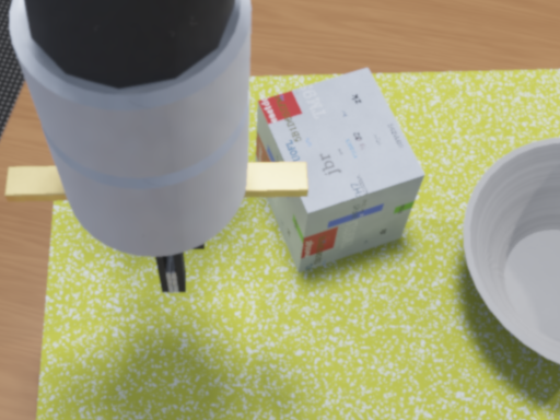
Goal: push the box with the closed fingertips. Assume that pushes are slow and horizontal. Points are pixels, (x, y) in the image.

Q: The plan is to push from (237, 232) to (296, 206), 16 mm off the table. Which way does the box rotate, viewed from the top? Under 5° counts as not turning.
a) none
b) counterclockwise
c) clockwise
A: a
